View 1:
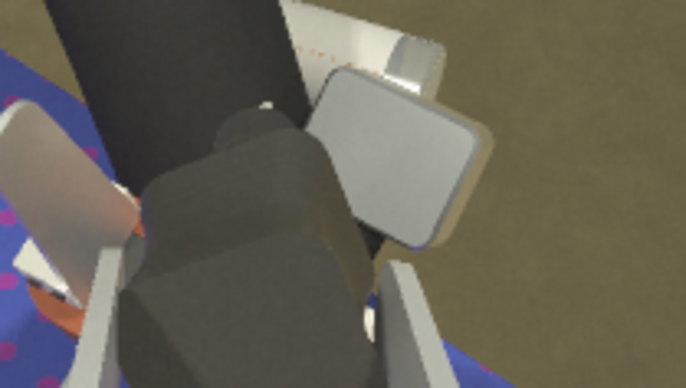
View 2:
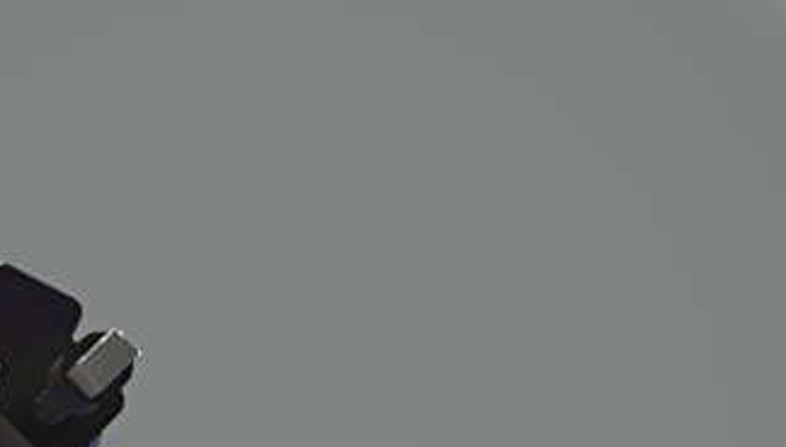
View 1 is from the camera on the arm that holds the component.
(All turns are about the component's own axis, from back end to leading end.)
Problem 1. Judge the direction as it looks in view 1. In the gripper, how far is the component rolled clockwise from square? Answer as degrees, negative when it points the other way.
-25.7

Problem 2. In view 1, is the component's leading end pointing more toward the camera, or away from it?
away

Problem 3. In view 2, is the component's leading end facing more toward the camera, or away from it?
toward
